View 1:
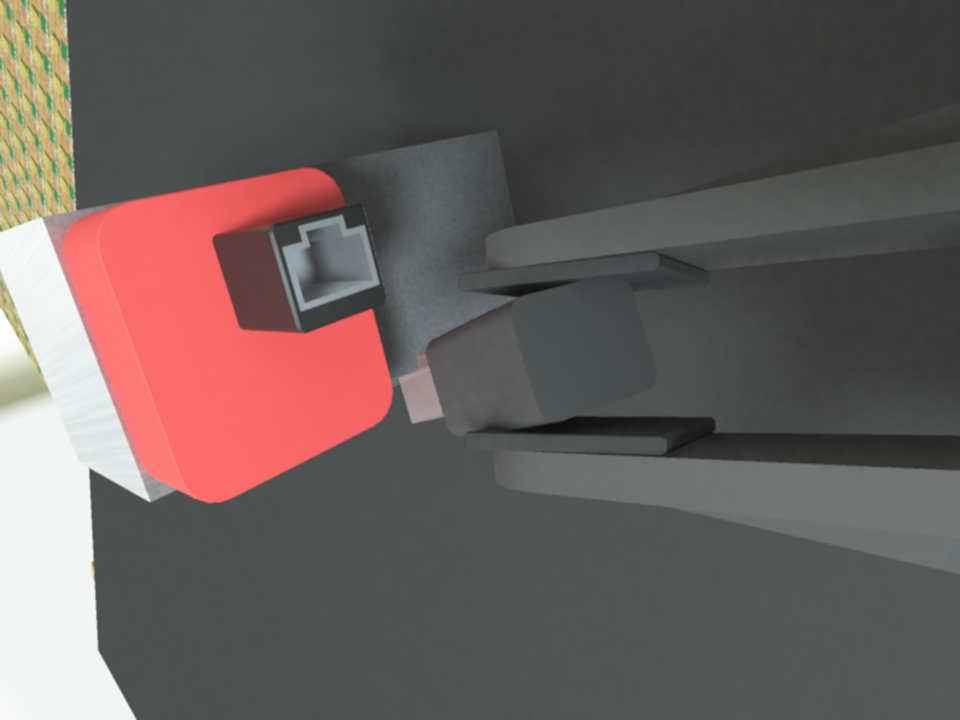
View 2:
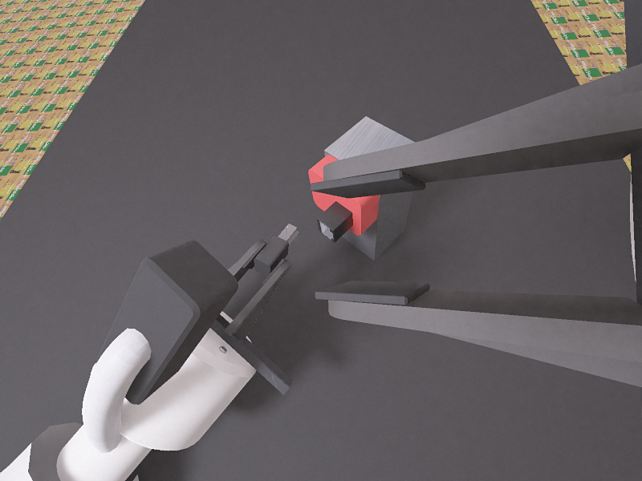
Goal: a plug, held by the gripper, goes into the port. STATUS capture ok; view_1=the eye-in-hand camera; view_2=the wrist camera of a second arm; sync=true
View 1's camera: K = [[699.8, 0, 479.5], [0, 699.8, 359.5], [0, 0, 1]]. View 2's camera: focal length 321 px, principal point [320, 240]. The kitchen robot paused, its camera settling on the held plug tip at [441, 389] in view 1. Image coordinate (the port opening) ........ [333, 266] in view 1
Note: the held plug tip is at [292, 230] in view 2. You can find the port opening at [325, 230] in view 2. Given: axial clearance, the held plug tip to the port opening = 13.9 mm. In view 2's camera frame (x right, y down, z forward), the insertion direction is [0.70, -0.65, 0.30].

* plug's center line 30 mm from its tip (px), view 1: [547, 356]
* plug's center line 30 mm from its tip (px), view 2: [268, 260]
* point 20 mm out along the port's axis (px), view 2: [304, 250]
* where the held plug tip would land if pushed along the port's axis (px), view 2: [306, 218]
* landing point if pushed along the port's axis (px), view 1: [383, 381]

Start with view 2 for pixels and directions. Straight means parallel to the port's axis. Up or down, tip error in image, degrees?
Up 8°

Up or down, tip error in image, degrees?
Up 8°

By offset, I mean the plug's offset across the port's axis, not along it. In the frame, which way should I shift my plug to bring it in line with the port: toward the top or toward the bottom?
bottom

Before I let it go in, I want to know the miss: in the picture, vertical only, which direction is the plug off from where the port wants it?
Up

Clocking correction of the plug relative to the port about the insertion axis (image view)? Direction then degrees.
CCW 6 deg

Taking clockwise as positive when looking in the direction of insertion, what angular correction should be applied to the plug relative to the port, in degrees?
-6°

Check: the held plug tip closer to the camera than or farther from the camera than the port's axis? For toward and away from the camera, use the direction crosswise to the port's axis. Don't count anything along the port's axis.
farther

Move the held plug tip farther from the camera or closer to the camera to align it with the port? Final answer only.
closer

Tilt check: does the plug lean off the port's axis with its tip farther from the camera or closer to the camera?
farther

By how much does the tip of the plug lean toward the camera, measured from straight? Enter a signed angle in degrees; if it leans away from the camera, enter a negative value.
-21°

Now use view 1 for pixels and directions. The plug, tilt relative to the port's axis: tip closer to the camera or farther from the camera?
farther

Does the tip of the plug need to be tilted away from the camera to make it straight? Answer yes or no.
no
